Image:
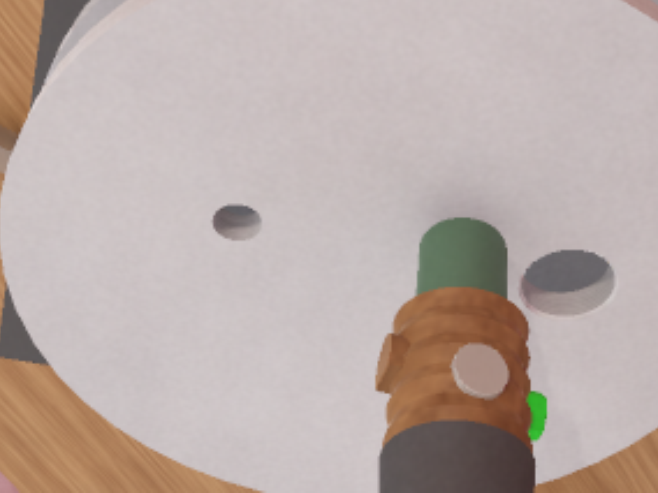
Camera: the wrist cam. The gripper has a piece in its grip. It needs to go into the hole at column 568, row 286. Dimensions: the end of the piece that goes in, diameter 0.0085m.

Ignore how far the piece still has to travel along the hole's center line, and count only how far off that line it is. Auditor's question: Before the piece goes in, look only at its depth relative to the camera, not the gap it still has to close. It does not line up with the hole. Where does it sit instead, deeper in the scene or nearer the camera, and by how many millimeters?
Nearer the camera, 9.4 mm

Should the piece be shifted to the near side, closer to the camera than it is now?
No

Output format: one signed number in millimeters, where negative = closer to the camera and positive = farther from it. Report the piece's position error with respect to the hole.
-9.4

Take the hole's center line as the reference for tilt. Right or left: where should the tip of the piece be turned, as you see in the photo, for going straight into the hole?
left

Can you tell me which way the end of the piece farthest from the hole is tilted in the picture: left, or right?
Left

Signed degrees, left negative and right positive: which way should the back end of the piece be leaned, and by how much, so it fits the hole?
+4°

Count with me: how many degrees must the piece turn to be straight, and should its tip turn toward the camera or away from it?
4 degrees, away from the camera.

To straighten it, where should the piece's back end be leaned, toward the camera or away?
It should be leaned toward the camera.

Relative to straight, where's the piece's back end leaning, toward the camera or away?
It's leaning away from the camera.

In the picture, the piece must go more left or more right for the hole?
More right

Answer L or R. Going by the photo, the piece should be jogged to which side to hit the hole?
R

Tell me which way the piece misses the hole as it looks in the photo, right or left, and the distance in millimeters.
Left, 10.0 millimeters
